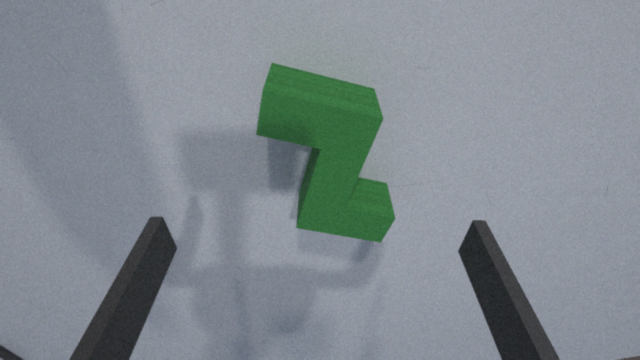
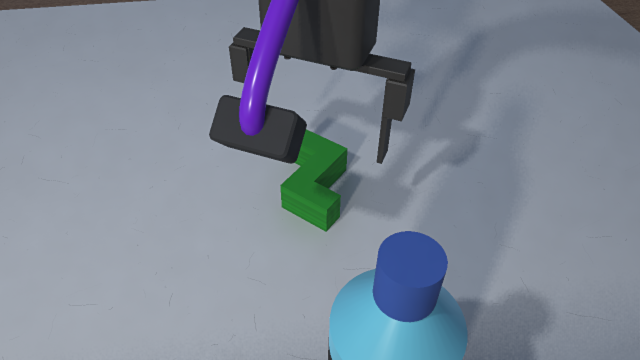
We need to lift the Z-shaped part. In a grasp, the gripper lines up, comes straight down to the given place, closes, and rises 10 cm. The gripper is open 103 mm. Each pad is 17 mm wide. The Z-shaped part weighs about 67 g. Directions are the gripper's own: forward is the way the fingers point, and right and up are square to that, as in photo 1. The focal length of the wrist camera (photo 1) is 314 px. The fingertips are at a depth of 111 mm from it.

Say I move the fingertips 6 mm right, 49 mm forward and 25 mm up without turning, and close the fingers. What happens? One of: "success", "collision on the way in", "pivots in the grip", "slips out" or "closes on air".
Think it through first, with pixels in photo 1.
Open fingertips: (210, 102) and (455, 105)
Their height above the table: 18 mm
Way in: clear.
The fingers overlap it by 10 mm from their tips.
Width at the pads: 51 mm
Once gripped, the pads press on it about 10° from head-on.
Weight: about 67 g
Center of mass: (332, 163), 35 mm horizontally from the middle of where it's gripped
The pads can hold that.
Answer: success
